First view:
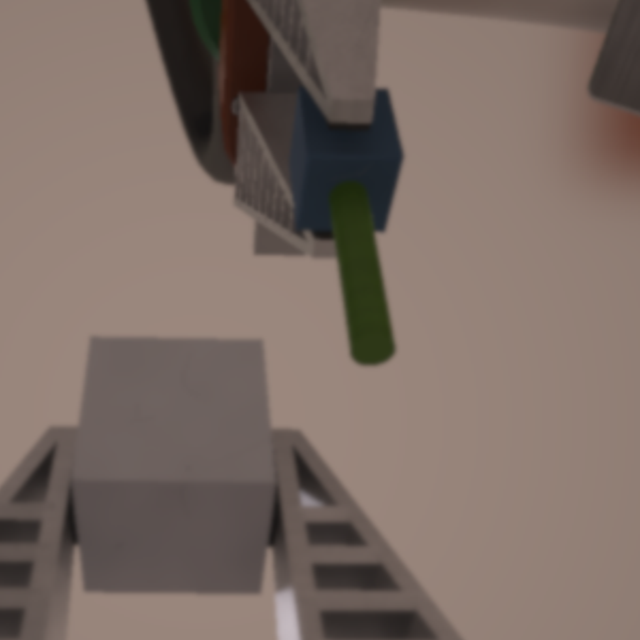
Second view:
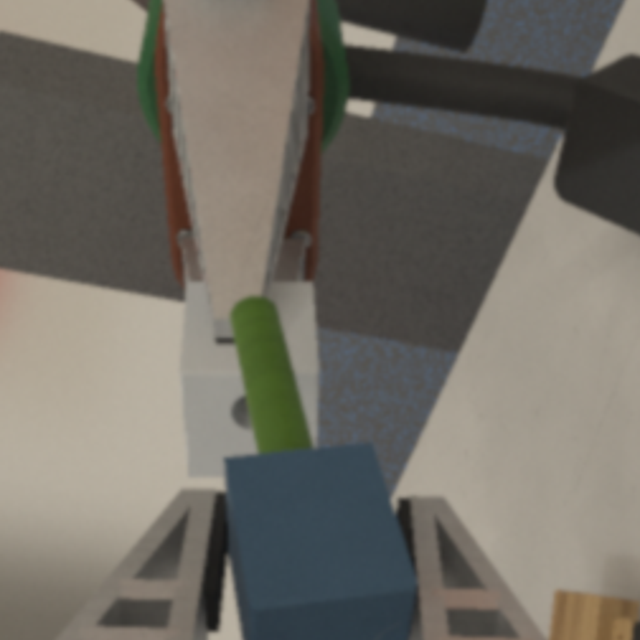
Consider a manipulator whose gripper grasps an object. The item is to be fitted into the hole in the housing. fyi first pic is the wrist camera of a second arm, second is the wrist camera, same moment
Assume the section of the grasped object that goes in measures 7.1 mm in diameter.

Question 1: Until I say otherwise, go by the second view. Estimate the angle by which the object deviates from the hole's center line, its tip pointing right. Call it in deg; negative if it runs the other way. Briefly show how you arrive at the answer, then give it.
Tip at [254, 316]
50 mm back along its center line: [314, 573]
If it were straight, that would be at [254, 578]
The difference has a component of 60.8 px right
At about 8.93 px/mm, that's 60.8 / 8.93 = 6.8 mm
Its back end leans asin(6.8 / 50) = 8° that way, so its tip points left
=> -8
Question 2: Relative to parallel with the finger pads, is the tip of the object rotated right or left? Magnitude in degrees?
Left, 11°
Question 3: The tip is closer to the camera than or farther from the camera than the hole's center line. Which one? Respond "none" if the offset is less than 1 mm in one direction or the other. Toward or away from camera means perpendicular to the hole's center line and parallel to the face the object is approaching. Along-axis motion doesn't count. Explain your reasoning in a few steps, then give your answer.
The second view: tip at [254, 316], hole at [256, 412]
The first view: tip at [373, 351], hole at [200, 392]
Let g be the gap along the axis, d the offset away from the second view's camera, and s the offset to the right in the second view
s ≈ -0.3 mm
In the second view it looks -14.0 mm out along the axis: 0.65 g + 0.76 d = -14.0
In the first view it looks 27.1 mm across the axis (right is positive): -1.0 d + 0.02 s = 27.1
Solving: g = 10.2 mm, d = -27.1 mm
=> Closer
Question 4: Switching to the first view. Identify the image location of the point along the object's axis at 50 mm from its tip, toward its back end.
[341, 157]
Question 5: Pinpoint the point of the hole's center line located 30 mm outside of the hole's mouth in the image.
[199, 274]
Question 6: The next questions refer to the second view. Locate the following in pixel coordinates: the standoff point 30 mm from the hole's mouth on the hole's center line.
[256, 542]
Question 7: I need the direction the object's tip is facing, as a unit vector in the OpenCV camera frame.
[-0.20, -0.69, 0.69]
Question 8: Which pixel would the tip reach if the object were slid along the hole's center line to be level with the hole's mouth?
[254, 277]
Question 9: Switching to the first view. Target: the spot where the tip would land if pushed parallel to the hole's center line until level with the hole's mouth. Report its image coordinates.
[383, 394]
